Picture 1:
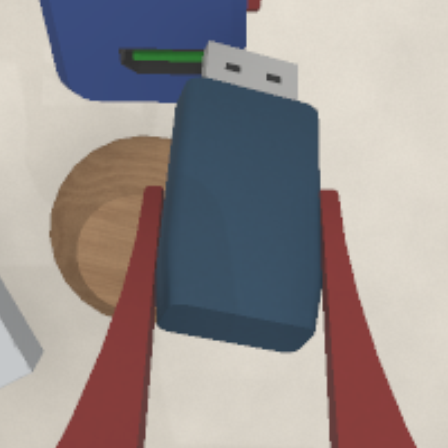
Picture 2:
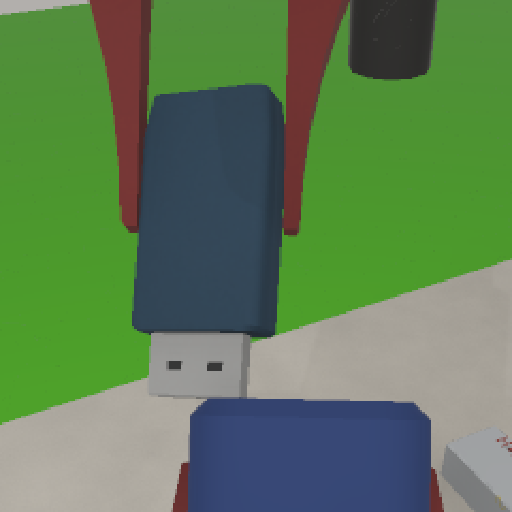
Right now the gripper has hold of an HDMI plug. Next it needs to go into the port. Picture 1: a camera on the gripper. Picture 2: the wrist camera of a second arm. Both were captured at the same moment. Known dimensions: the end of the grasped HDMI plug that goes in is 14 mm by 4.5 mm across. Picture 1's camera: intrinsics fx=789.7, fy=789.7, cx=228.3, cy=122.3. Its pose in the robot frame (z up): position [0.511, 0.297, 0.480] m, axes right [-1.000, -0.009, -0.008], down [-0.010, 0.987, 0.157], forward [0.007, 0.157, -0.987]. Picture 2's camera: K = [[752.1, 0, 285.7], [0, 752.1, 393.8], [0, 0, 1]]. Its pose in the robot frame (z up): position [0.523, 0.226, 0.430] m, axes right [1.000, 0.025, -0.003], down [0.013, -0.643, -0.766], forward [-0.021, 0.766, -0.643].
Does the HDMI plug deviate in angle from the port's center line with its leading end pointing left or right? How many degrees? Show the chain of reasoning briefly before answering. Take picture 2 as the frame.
Leading end at [199, 397]
30 mm back along its center line: [212, 187]
If it were straight, that would be at [205, 185]
The difference has a component of 6.9 px right
At about 7.09 px/mm, that's 6.9 / 7.09 = 1.0 mm
Its back end leans asin(1.0 / 30) = 2° that way, so its leading end points left
Answer: left, 2°
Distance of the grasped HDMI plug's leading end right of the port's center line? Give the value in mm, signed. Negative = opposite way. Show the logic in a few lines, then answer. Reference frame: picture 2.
Leading end at [199, 397], port at [284, 402]
Gap along the axis ≈ 0.3 mm
Pushed straight in, it lands at [199, 400]
Its miss has a component of 85.3 px left
Scale that way ≈ 7.13 px/mm
Offset = 85.3 / 7.13 = 12.0 mm
Answer: -12.0
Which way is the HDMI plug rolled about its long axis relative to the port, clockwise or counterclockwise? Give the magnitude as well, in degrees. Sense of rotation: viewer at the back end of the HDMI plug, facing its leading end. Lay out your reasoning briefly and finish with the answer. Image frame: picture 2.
Across its leading end, its midline runs from [155, 396] to [245, 399]
Matched to the port, that would run from [150, 395] to [249, 400]
So it's rolled about 18° clockwise
Answer: clockwise, 18°
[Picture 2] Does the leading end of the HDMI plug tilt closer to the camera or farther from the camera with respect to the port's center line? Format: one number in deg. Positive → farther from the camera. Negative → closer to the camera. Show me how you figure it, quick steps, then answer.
Leading end at [199, 397]
30 mm back along its center line: [212, 187]
If it were straight, that would be at [205, 185]
The difference has a component of 1.0 px farther from the camera
At about 2.19 px/mm, that's 1.0 / 2.19 = 0.5 mm
Its back end leans asin(0.5 / 30) = 1° that way, so its leading end points closer to the camera
Answer: -1
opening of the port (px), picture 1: [170, 61]
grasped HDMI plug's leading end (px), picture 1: [249, 61]
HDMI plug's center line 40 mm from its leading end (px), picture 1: [236, 310]
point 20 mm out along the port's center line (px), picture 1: [159, 169]
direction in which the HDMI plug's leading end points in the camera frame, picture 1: [0.05, -0.79, 0.62]
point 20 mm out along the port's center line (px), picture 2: [288, 261]
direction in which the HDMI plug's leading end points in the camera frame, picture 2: [-0.06, 1.00, -0.05]
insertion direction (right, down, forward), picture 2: [-0.02, 1.00, -0.03]
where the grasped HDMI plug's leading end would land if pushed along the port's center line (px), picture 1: [249, 59]
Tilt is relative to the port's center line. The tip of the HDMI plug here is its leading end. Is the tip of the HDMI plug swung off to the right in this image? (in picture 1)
Yes.
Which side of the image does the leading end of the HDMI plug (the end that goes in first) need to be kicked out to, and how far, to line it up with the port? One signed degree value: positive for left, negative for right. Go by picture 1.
2°
